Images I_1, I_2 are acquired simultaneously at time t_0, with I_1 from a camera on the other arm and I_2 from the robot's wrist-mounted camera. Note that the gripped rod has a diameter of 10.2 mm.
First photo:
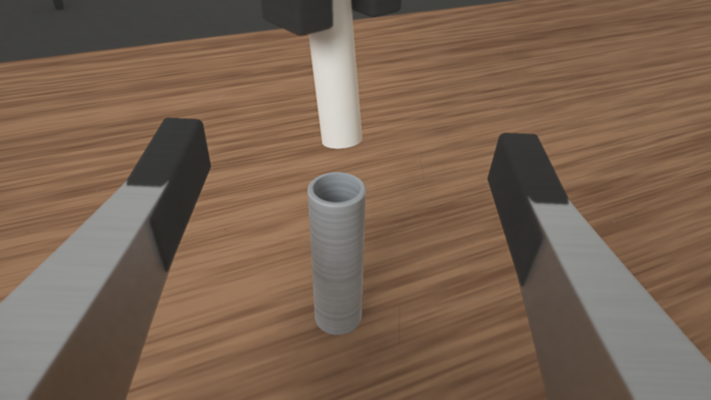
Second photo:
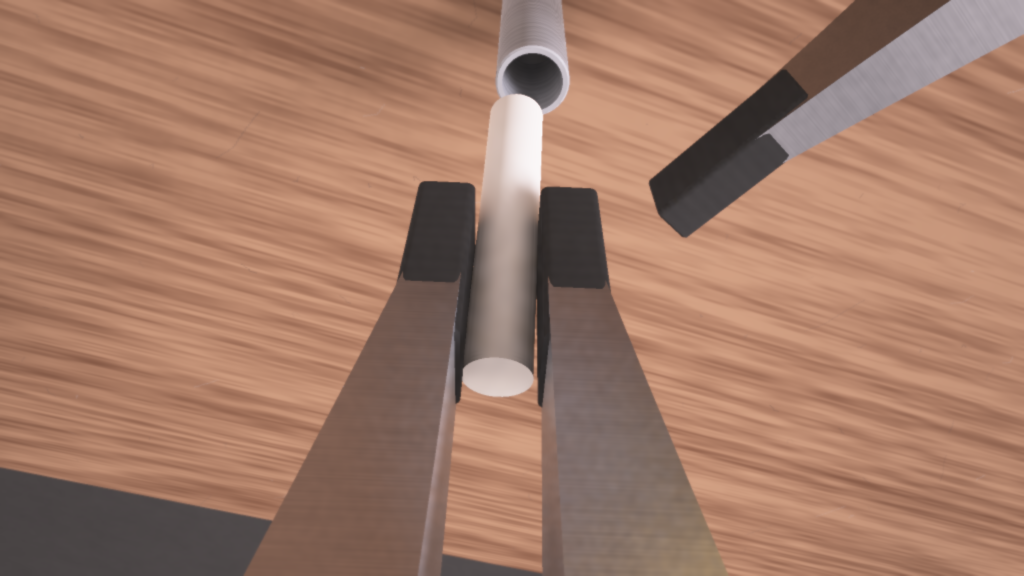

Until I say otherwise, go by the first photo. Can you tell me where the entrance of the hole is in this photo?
[336, 187]
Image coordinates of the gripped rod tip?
[342, 140]
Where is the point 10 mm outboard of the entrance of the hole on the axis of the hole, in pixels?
[336, 155]
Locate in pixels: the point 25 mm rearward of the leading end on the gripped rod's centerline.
[331, 39]
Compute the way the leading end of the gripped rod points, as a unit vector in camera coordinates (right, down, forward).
[0.08, 0.87, 0.48]
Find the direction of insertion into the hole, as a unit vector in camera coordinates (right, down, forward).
[-0.01, 0.79, 0.61]
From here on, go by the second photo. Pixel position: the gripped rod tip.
[516, 116]
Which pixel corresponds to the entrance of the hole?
[532, 82]
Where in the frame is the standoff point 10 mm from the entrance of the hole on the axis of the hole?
[532, 104]
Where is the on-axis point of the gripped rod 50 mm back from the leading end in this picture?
[501, 319]
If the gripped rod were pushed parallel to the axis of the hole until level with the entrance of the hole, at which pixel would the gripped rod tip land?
[517, 88]
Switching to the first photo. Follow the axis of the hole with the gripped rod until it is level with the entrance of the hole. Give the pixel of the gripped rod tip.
[342, 180]
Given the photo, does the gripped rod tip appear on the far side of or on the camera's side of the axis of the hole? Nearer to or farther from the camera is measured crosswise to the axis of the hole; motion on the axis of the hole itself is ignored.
Far side
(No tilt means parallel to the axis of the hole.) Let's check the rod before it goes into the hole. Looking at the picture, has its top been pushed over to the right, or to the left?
Left
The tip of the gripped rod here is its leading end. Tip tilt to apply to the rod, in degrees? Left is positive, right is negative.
+5°
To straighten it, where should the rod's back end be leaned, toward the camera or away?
It should be leaned toward the camera.
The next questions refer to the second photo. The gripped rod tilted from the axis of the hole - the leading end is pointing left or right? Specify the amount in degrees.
Right, 2°
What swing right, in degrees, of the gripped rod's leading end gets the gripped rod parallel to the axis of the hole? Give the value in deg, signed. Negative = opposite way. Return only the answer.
-2
